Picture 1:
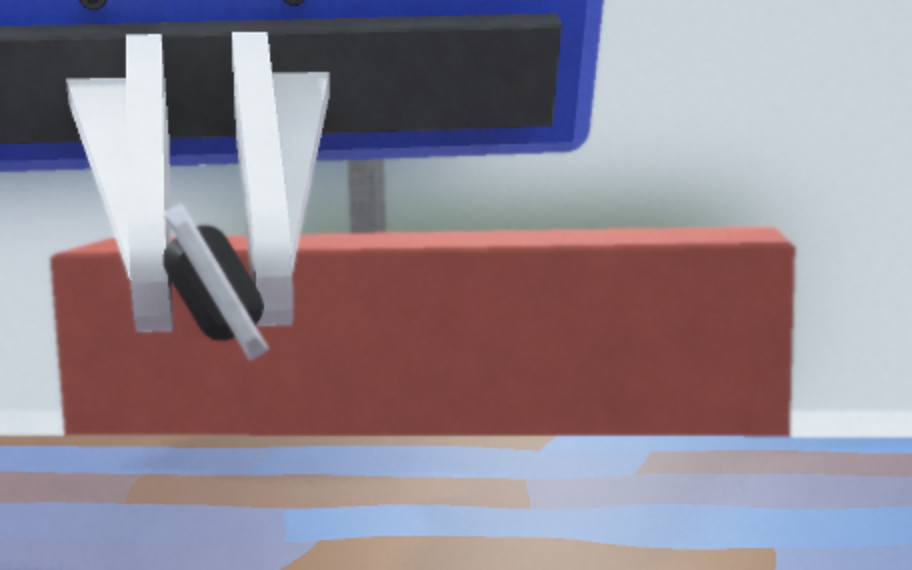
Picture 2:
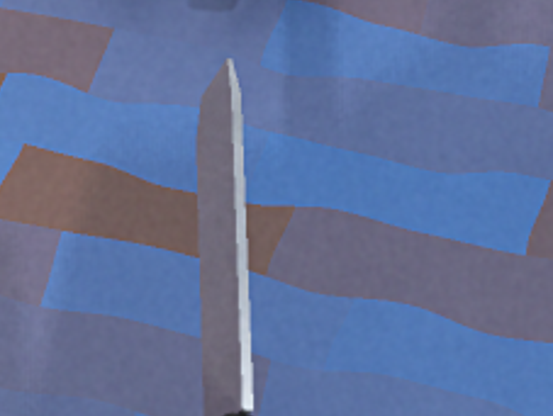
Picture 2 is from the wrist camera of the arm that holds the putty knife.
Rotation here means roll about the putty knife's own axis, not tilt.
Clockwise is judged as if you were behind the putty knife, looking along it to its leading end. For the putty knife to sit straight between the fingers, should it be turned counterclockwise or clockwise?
Counterclockwise
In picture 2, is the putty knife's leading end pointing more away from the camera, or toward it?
Away
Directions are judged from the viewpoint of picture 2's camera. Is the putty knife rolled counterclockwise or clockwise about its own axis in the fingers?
Clockwise
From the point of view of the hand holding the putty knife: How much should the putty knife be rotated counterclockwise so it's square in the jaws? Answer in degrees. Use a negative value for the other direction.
28
